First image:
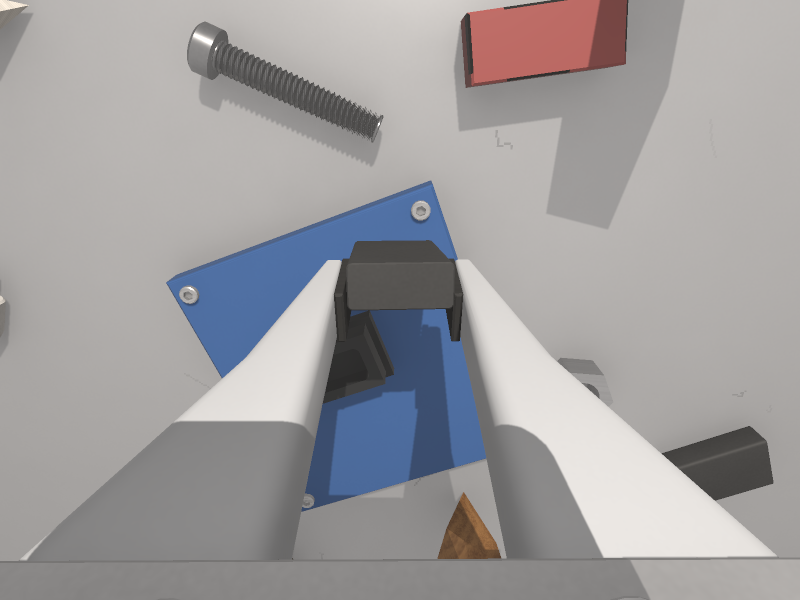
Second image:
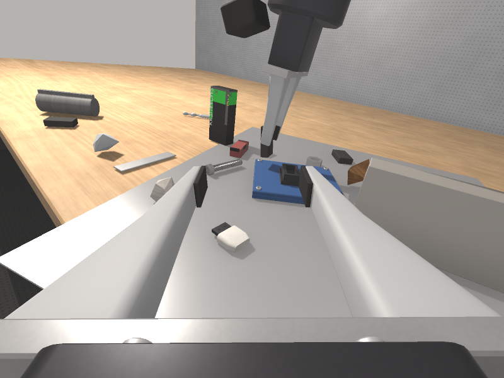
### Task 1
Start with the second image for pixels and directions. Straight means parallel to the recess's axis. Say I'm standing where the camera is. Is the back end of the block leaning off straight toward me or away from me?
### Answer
Away

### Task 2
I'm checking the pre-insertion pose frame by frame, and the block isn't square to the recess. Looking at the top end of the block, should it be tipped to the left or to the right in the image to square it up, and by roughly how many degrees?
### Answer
To the right, about 7°

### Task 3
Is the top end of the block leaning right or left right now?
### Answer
Left

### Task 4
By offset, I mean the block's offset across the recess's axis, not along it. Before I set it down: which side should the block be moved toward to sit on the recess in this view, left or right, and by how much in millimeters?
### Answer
Right, 30.7 millimeters

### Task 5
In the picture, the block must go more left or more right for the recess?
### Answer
More right

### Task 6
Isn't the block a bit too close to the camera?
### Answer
No
